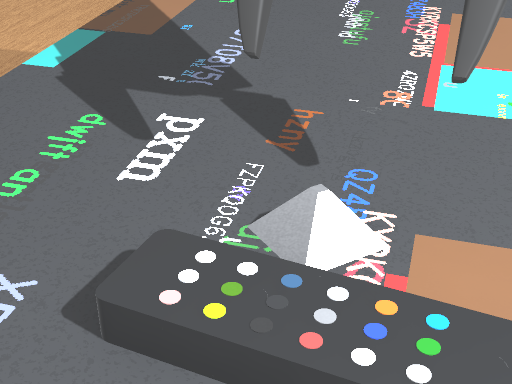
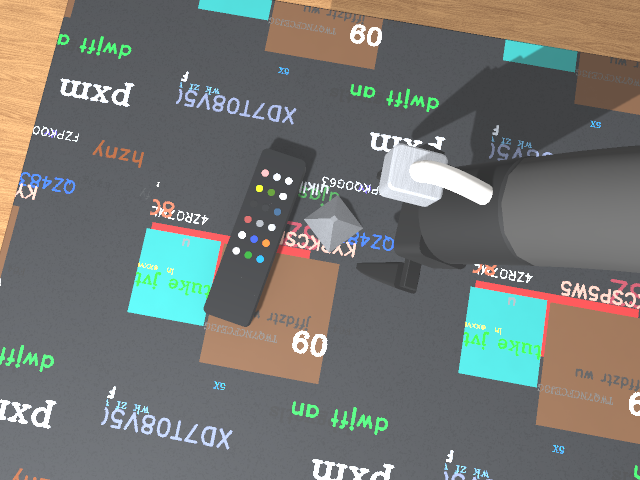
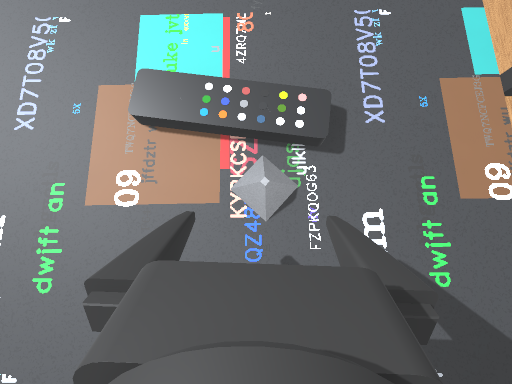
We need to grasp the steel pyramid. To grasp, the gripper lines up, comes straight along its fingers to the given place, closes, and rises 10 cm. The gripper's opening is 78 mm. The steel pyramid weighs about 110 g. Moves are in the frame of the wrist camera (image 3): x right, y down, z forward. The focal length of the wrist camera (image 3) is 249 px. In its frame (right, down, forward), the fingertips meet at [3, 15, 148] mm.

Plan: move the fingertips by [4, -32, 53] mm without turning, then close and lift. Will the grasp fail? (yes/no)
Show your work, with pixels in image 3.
Open fingertips: [216, 170] and [312, 173]
Their height above the table: 14 mm
Way in: clear.
The fingers overlap it by 12 mm from their tips.
They meet a corner or a slope.
That's too steep for friction to hold.
Answer: yes
